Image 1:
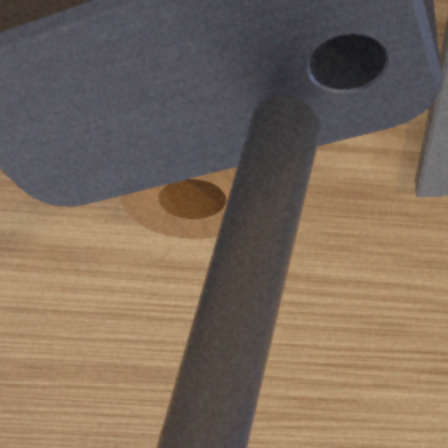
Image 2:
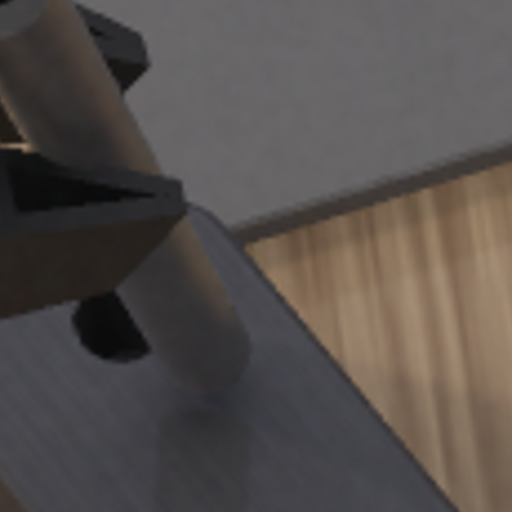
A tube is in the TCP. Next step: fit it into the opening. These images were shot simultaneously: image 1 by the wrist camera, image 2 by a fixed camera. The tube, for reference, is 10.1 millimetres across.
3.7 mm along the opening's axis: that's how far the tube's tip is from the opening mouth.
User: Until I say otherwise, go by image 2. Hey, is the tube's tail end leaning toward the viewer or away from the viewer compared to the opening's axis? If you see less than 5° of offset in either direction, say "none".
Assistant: toward
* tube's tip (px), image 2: [205, 349]
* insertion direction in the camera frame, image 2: [0.01, 0.37, 0.93]
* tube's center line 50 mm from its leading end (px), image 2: [141, 236]

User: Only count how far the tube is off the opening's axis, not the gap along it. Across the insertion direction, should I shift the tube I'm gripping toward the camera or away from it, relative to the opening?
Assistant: I should shift it away from the camera.
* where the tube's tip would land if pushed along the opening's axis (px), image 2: [207, 364]
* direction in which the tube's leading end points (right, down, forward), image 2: [0.08, 0.14, 0.99]
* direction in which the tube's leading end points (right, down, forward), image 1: [0.22, -0.86, 0.47]
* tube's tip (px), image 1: [286, 125]
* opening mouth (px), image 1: [347, 64]

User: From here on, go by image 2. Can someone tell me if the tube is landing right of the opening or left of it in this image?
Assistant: It's landing right of it.

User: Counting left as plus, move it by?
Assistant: 8.6 mm
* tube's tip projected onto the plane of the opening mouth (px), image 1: [285, 104]

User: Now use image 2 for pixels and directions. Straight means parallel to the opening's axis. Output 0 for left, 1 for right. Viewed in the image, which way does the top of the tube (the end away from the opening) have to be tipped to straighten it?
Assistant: 1

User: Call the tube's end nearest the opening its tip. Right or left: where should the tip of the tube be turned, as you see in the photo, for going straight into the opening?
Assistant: left
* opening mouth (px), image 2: [121, 318]
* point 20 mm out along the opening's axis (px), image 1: [354, 189]
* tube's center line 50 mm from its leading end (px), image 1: [206, 430]
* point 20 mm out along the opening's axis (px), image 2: [108, 232]

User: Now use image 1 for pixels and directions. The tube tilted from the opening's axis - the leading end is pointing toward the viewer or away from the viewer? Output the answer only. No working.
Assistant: away

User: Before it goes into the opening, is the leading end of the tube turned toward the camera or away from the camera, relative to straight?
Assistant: away
